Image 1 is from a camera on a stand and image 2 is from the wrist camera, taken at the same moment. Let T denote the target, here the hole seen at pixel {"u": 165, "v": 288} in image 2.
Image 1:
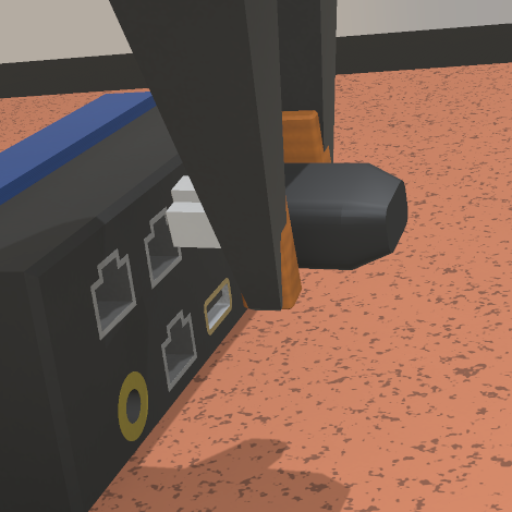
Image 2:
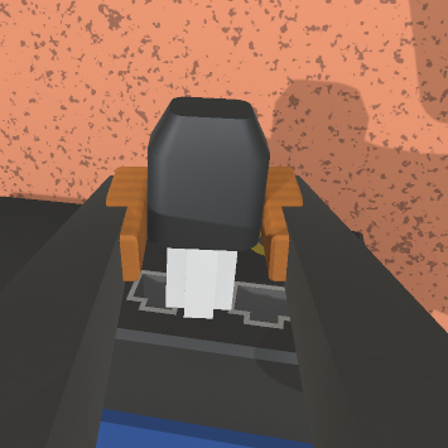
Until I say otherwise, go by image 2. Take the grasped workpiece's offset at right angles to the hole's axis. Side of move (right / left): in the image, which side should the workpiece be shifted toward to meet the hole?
Left
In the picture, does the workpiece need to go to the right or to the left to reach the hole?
It needs to go to the left.
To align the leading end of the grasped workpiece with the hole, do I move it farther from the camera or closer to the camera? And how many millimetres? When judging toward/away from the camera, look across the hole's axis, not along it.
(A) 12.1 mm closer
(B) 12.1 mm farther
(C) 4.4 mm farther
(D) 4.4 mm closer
B
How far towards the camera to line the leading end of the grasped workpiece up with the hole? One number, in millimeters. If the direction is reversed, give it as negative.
-12.1
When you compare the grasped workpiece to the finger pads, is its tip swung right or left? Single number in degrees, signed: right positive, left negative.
-3
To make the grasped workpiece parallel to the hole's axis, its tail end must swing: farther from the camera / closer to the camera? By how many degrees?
0 degrees
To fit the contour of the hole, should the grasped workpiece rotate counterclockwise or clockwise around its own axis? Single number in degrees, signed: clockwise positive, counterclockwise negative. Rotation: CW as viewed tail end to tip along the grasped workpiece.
10
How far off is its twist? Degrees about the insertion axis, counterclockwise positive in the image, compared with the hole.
+10
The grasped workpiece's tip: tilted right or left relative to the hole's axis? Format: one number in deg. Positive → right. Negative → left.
-3
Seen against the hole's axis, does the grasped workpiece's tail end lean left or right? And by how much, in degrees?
right, 3 degrees
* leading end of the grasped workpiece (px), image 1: (182, 212)
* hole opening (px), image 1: (163, 249)
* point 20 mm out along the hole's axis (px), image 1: (268, 249)
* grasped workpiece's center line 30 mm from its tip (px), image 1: (353, 215)
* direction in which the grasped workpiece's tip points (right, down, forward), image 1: [-0.93, -0.02, 0.38]
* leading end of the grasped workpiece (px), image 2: (198, 296)
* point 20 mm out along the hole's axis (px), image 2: (161, 209)
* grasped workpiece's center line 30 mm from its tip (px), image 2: (208, 149)
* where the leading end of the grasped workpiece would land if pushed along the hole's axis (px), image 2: (198, 331)
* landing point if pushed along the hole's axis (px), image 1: (134, 212)
